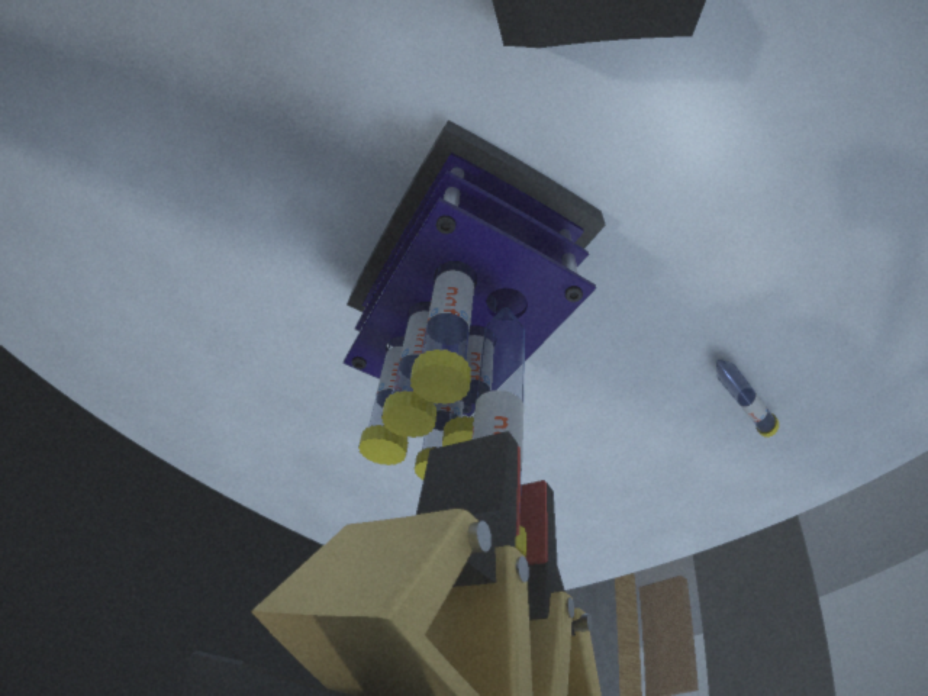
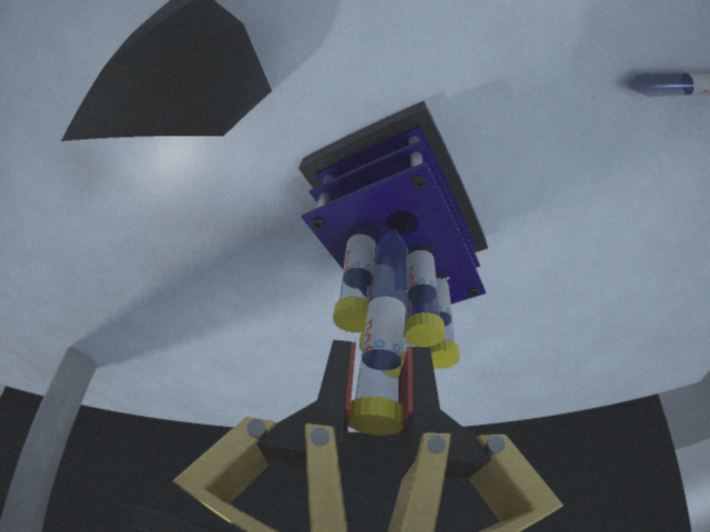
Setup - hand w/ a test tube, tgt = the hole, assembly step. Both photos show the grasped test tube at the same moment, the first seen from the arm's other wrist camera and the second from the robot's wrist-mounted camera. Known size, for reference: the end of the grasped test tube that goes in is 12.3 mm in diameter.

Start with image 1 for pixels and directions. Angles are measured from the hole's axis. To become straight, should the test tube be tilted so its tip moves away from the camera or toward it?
It should be tilted so its tip moves toward the camera.
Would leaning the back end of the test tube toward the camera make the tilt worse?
Yes
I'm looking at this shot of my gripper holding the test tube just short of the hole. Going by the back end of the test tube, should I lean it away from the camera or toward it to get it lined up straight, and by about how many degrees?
Away from the camera, 2.8°
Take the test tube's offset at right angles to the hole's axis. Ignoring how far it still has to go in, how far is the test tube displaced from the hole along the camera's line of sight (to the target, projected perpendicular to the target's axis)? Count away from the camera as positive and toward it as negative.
-4.0 mm
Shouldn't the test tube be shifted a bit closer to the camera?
No
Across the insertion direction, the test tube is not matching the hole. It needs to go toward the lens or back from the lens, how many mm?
Back from the lens, 4.0 mm.
